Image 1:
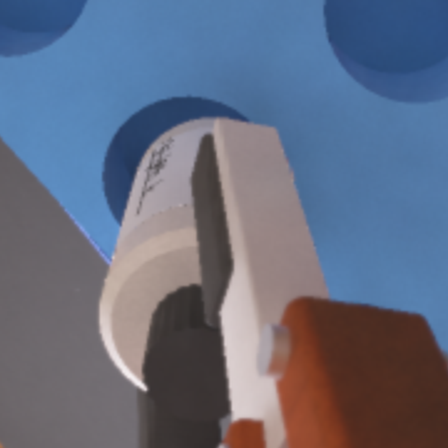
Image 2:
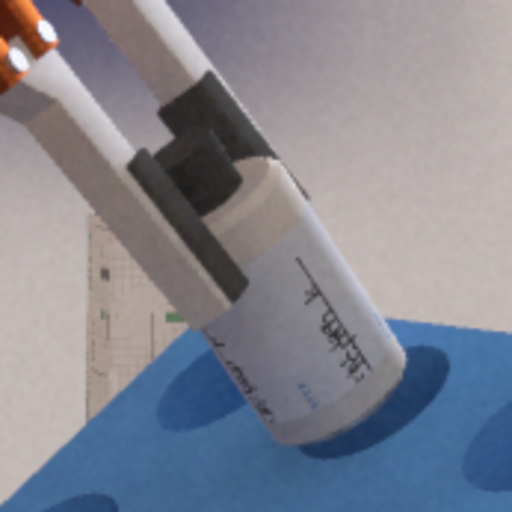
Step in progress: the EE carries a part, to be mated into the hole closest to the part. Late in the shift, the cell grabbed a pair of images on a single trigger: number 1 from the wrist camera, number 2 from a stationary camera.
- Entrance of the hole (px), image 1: (189, 181)
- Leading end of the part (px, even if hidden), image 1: (215, 190)
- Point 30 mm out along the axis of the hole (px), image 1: (175, 241)
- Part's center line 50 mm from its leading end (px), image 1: (203, 324)
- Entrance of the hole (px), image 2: (373, 401)
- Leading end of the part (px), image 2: (343, 402)
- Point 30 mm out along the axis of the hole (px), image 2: (298, 287)
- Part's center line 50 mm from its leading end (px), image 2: (212, 205)
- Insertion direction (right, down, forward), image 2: [0.52, 0.75, 0.41]
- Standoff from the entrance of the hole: 3 mm
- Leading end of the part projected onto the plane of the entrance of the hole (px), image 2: (349, 411)
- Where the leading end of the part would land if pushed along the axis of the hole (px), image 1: (216, 186)

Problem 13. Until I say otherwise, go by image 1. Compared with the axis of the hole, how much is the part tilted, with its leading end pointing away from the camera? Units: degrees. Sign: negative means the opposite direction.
-3

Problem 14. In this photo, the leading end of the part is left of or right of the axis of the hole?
Right

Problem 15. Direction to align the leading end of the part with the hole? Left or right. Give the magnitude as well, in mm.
Left, 6 mm

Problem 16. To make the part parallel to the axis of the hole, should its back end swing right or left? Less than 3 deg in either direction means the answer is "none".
none

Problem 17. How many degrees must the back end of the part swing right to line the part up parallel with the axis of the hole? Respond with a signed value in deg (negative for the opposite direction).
-2
